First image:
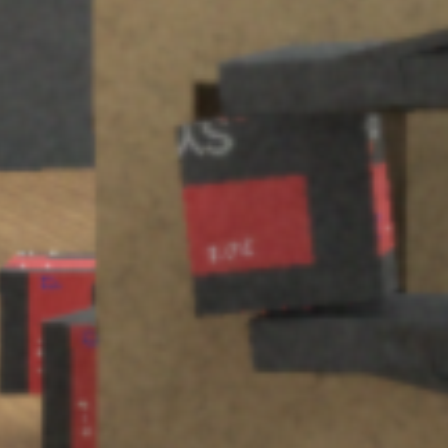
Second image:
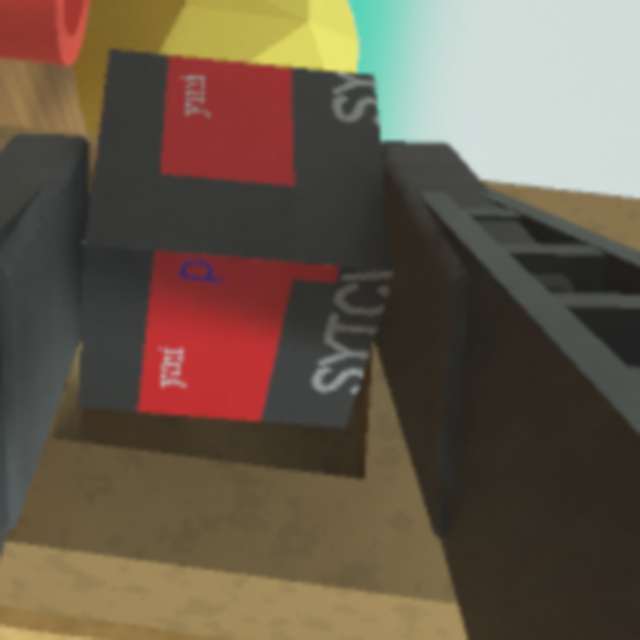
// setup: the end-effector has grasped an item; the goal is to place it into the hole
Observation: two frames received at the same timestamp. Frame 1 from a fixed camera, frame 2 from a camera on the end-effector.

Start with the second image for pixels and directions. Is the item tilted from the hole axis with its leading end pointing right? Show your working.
Leading end at [215, 314]
20 mm back along its center line: [239, 168]
If it were straight, that would be at [222, 165]
The difference has a component of 16.8 px right
At about 11.43 px/mm, that's 16.8 / 11.43 = 1.5 mm
Its rear end leans asin(1.5 / 20) = 4° that way, so its leading end points left
So: No

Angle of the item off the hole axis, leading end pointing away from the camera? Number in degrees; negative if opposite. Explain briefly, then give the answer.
If it were straight, the item would be seen about 41° from end-on
It's seen about 40° from end-on
Its rear end leans 41 - 40 = 1° toward the camera, so its leading end points away from the camera
So: 1

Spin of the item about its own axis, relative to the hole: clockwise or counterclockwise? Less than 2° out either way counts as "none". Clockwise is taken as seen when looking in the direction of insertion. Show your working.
Across its leading end, its midline runs from [89, 303] to [339, 324]
Matched to the hole, that would run from [92, 293] to [339, 335]
So it's rolled about 7° counterclockwise
So: Counterclockwise

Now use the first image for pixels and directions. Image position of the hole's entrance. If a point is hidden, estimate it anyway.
[299, 191]

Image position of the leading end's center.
[297, 204]

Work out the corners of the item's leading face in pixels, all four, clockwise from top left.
[197, 122], [378, 102], [397, 287], [217, 305]

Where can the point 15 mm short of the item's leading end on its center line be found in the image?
[285, 209]

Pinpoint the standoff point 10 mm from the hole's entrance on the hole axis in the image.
[291, 200]

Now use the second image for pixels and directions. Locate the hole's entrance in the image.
[227, 339]

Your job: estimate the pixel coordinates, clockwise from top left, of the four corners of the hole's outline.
[112, 220], [379, 252], [364, 480], [52, 438]

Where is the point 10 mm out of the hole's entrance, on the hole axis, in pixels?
[231, 272]

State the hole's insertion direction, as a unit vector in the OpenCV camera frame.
[-0.03, 0.68, 0.74]

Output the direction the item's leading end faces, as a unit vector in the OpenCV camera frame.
[-0.10, 0.66, 0.74]

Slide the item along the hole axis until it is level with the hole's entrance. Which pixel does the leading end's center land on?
[214, 338]

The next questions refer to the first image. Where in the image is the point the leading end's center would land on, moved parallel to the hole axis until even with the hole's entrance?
[300, 201]
